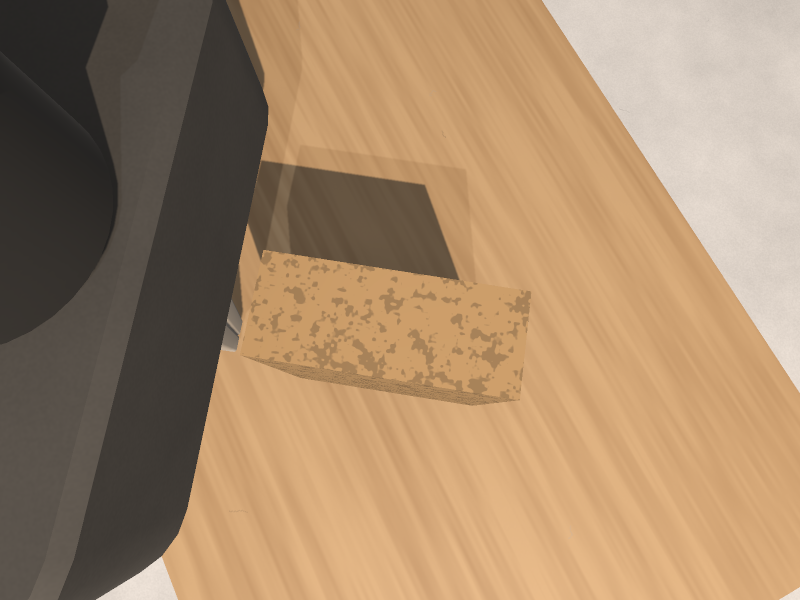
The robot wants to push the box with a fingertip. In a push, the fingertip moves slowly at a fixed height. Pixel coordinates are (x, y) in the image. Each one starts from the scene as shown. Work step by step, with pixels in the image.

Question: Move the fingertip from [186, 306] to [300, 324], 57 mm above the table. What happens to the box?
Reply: Center of mass: [390, 344]
The line of the push goes through the center of mass.
That leaves almost no lever to turn it.
Answer: It slides along with almost no turn.

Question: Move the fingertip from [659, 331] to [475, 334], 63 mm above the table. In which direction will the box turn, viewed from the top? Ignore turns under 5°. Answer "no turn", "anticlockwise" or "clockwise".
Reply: Center of mass: [390, 344]
The line of the push goes through the center of mass.
That leaves almost no lever to turn it.
Answer: no turn
